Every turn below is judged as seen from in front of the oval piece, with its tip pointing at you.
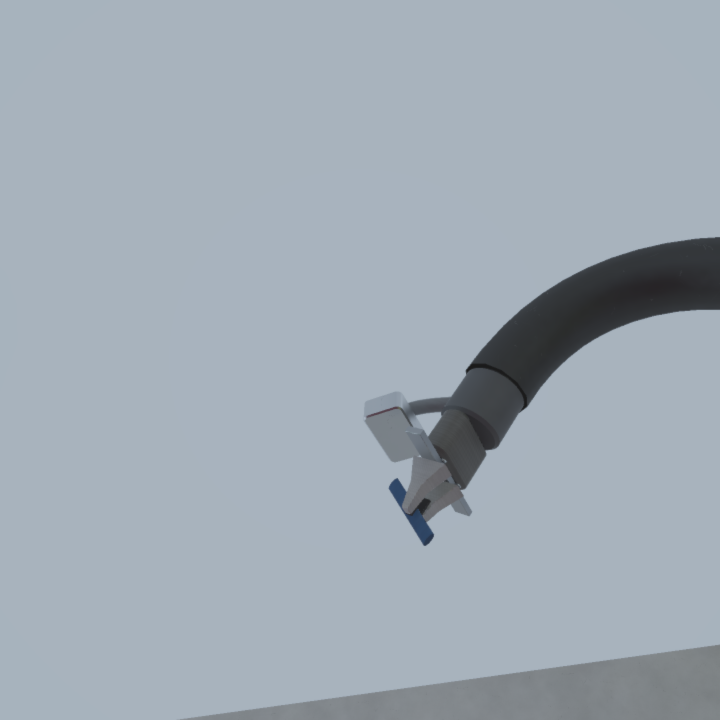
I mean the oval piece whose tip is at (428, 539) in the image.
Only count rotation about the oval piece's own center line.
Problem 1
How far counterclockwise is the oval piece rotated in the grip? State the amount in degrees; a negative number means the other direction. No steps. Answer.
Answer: 26
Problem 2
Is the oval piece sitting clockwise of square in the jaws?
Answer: No
